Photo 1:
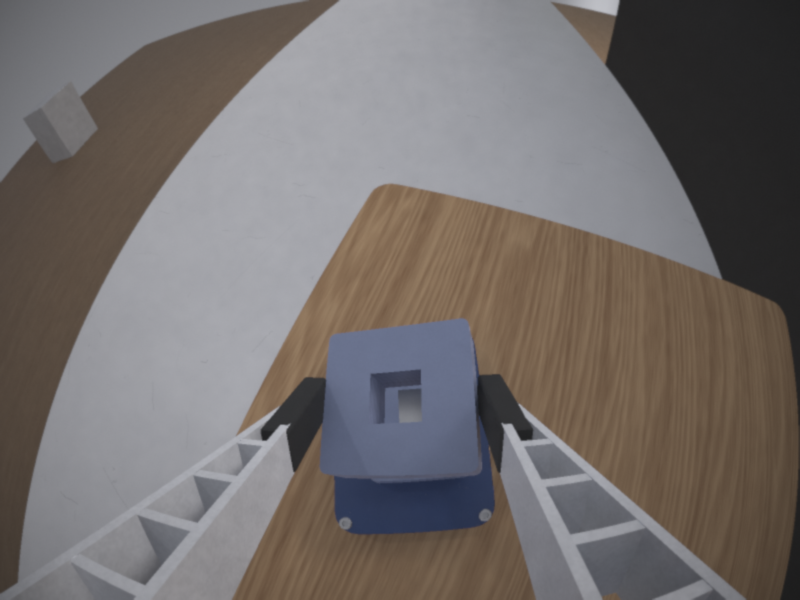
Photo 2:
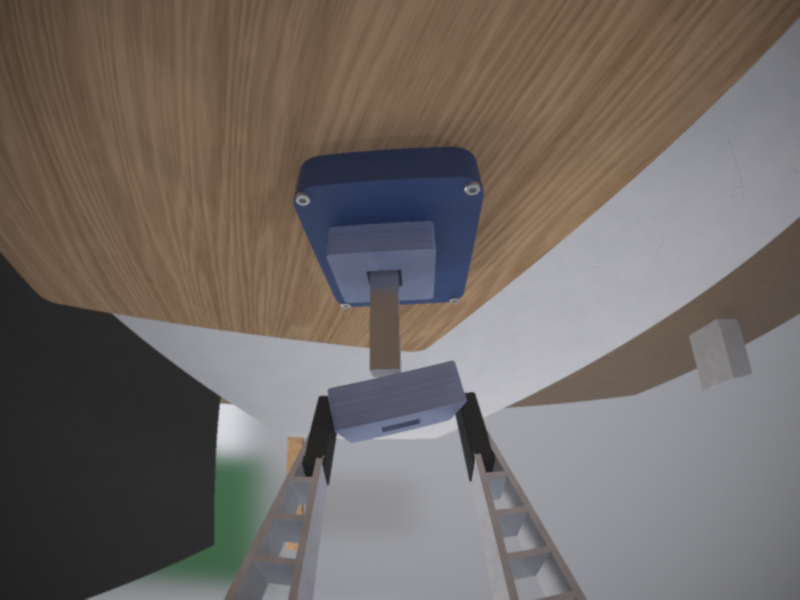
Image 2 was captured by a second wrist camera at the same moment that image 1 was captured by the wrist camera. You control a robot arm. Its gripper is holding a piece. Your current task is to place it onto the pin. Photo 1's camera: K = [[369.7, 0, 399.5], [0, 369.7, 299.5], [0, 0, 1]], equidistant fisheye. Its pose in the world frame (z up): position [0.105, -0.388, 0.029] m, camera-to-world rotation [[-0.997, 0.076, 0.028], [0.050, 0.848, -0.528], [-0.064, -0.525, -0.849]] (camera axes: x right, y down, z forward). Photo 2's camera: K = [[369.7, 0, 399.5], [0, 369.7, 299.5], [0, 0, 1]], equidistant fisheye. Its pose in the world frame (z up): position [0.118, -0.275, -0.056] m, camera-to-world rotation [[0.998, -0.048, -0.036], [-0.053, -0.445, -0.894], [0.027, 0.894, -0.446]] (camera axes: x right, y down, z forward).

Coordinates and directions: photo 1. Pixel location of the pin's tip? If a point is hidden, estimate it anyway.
(416, 405)
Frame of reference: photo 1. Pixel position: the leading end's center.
(407, 408)
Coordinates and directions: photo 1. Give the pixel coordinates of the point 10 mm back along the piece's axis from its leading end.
(399, 401)
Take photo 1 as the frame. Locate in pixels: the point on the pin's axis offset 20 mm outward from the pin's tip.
(414, 387)
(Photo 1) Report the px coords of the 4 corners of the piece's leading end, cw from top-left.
(347, 351), (472, 337), (482, 474), (340, 477)
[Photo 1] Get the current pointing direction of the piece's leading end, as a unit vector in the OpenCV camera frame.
[0.27, 0.50, 0.82]
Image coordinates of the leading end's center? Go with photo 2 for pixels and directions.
(392, 389)
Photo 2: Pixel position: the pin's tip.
(386, 373)
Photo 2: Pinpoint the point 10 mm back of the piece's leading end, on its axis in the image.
(398, 413)
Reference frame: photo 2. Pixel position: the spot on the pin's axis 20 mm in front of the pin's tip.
(387, 421)
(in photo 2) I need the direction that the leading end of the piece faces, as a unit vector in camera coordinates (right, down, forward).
[-0.23, -0.86, 0.44]
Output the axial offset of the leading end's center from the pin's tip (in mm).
7.8
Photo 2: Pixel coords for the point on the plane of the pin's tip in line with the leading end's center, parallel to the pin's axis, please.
(392, 371)
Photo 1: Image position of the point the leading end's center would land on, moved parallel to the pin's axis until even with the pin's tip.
(408, 414)
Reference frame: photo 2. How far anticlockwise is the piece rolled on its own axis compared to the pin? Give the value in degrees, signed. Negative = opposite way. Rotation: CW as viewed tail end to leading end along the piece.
-3.2
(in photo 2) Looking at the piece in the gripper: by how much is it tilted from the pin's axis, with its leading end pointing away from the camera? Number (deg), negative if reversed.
0.9
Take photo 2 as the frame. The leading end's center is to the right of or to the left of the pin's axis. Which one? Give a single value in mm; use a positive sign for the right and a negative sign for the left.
2.5
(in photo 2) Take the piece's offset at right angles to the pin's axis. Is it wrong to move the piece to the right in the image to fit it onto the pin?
Yes
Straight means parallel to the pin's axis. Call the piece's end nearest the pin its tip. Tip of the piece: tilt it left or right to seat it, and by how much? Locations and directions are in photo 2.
Right by 11.9°
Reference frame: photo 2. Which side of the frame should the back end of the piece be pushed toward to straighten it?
Left
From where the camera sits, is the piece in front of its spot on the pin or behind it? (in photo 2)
in front
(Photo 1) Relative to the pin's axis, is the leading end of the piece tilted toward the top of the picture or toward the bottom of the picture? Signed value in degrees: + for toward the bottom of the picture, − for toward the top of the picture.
-0.6
